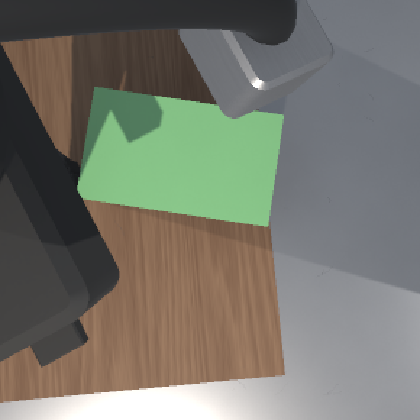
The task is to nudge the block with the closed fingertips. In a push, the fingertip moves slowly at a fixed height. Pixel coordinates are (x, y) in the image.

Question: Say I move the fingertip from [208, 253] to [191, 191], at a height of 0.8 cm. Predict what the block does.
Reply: It slides along with almost no turn.
